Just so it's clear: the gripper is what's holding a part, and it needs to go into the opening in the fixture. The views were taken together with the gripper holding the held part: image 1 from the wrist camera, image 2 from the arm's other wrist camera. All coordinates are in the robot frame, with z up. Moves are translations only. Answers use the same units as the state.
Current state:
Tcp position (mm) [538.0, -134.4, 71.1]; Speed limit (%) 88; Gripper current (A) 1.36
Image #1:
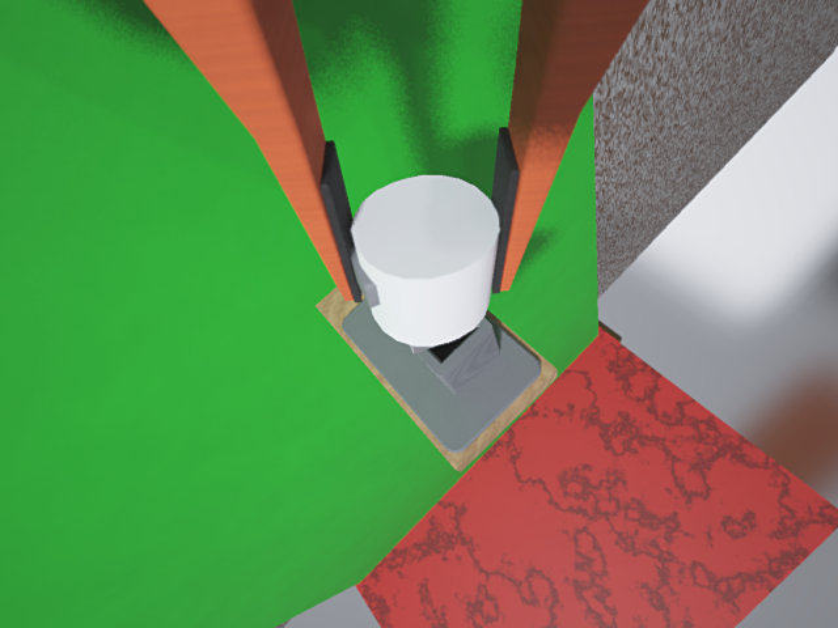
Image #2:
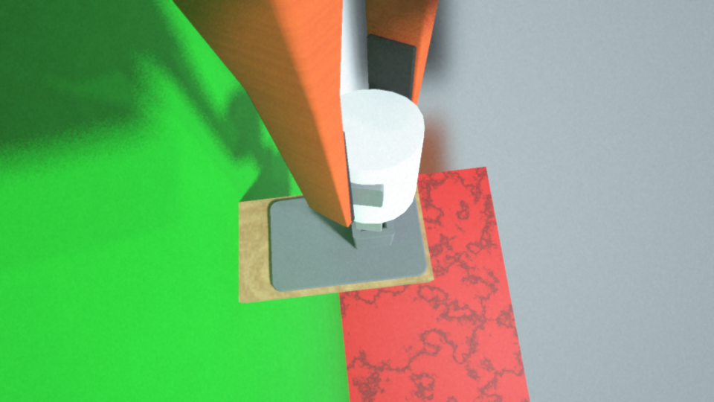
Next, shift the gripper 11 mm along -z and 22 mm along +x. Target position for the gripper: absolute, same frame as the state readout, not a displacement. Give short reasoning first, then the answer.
Now at [538.0, -134.4, 71.1]
Move by [22.0, 0.0, -11.0]
x: 538.0 + 22.0 = 560.0
y: -134.4 + 0.0 = -134.4
z: 71.1 - 11.0 = 60.1
So: [560.0, -134.4, 60.1]
